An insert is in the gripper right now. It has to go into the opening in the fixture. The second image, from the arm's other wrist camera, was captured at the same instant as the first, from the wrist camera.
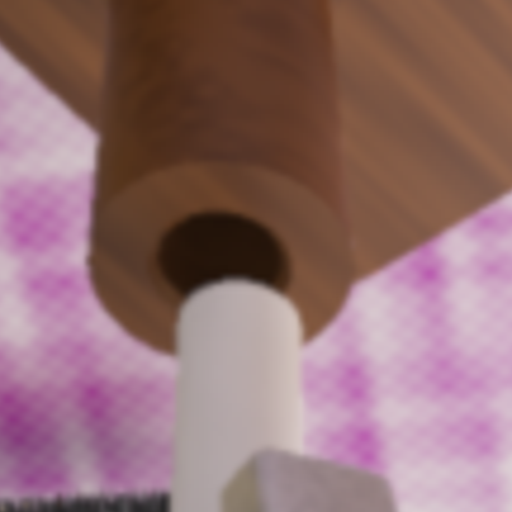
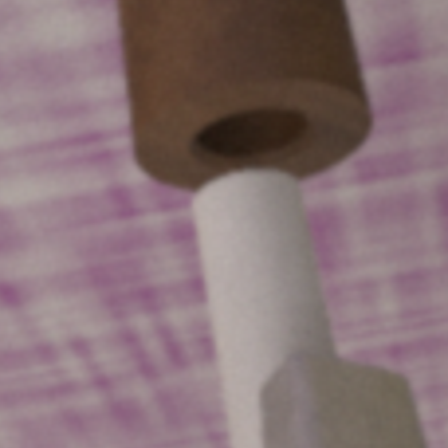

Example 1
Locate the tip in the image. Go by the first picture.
[239, 326]

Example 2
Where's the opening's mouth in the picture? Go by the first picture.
[219, 266]

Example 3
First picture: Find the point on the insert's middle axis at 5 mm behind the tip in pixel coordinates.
[238, 412]

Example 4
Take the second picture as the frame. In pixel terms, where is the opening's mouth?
[253, 139]

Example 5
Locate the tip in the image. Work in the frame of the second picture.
[246, 197]

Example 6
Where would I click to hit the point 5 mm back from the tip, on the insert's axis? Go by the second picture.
[264, 287]

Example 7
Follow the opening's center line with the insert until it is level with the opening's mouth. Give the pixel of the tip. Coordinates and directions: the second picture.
[237, 138]

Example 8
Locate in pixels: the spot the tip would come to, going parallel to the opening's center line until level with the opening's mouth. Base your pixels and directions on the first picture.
[238, 273]

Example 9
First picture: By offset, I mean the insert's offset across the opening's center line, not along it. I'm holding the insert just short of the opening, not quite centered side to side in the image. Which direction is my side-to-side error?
Rightward.

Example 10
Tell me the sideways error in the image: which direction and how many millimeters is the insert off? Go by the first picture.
Right, 1 mm
